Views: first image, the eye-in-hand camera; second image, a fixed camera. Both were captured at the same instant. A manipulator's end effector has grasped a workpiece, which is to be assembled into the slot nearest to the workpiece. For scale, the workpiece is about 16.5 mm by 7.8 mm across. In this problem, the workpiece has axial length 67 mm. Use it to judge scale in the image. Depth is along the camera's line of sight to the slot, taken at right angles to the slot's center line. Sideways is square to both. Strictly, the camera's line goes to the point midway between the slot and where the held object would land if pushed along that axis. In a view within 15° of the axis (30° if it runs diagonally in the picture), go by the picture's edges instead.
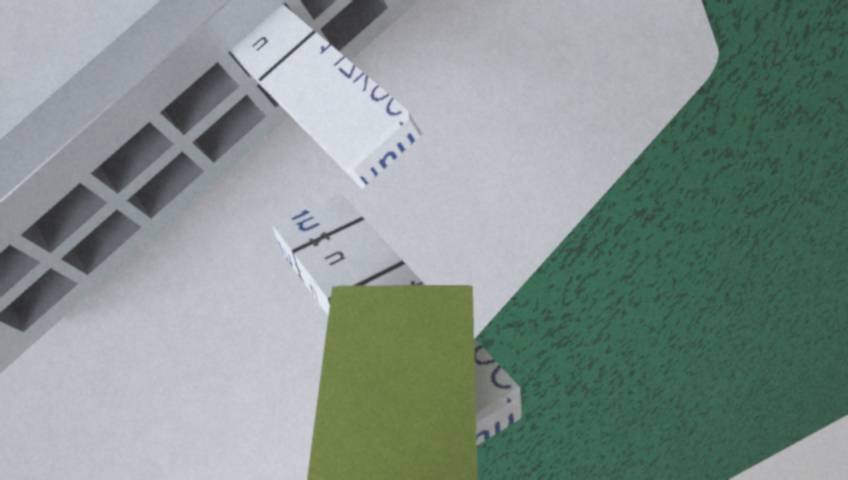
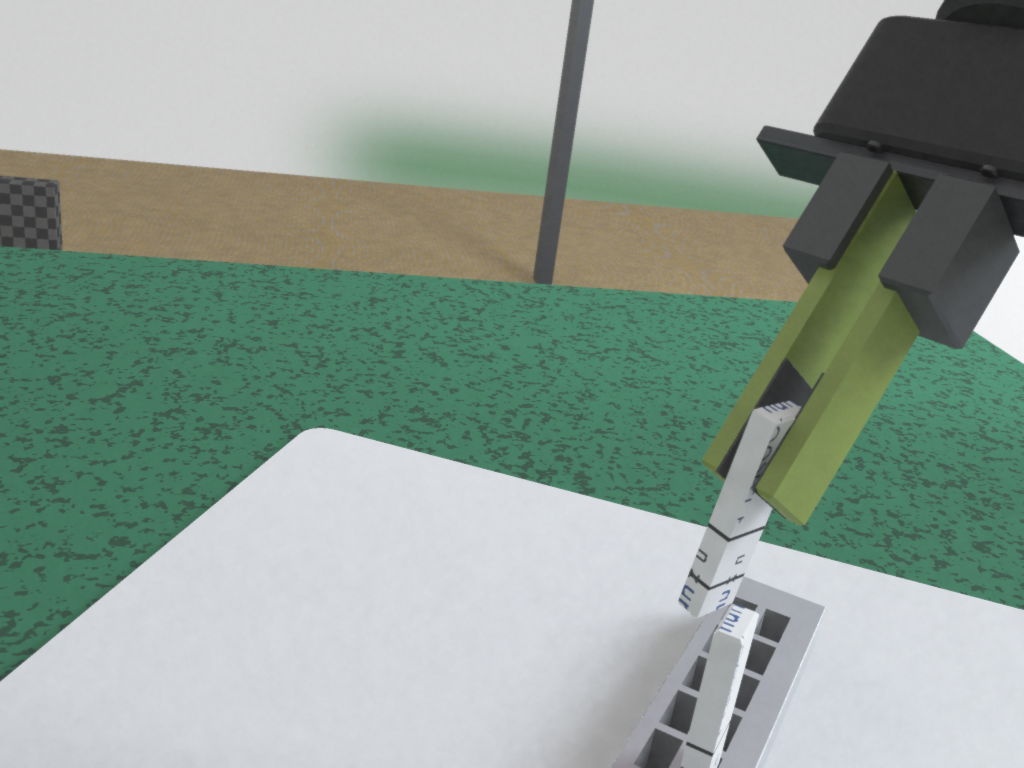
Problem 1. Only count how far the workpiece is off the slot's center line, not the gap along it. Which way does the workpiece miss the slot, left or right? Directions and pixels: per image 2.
left

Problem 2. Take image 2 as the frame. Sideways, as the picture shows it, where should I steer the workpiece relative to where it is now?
Further right

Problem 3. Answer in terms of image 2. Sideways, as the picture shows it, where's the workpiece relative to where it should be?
Too far left

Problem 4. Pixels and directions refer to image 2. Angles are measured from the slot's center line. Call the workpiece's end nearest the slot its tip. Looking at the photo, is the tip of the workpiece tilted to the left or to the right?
To the left.

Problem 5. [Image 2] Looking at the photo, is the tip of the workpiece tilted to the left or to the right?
To the left.

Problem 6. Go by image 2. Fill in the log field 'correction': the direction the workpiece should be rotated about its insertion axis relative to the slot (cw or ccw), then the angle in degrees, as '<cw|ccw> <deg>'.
ccw 22

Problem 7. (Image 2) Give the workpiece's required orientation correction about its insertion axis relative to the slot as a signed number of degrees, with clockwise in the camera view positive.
-22°
